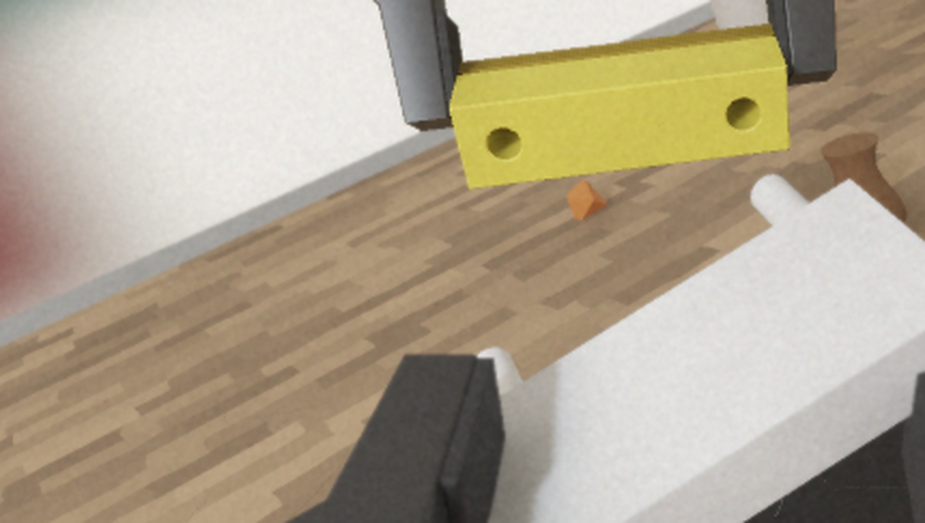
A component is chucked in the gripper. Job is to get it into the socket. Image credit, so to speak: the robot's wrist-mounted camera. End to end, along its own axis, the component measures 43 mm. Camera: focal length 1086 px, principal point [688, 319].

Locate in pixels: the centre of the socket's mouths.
[623, 130]
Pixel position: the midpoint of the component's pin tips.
[630, 276]
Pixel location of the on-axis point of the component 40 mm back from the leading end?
[754, 453]
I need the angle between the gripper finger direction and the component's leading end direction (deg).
24 degrees
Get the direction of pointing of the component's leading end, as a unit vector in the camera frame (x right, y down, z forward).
[-0.38, -0.52, 0.77]
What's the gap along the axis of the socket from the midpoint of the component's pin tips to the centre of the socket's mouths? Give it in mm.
59.3 mm
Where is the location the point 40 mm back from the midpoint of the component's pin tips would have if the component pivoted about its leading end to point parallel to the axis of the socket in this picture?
[640, 478]
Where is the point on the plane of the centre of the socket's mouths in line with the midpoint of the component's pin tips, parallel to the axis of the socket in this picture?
[621, 99]
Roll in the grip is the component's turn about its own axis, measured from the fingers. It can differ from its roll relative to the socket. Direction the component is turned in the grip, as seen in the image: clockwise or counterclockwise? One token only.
counterclockwise
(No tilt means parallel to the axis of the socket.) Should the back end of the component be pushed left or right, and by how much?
Left, 18°
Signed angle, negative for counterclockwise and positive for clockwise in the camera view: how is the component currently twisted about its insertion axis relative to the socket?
-18°
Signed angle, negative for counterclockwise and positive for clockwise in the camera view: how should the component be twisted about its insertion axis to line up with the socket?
18°
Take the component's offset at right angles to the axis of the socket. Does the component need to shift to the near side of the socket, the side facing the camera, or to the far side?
far
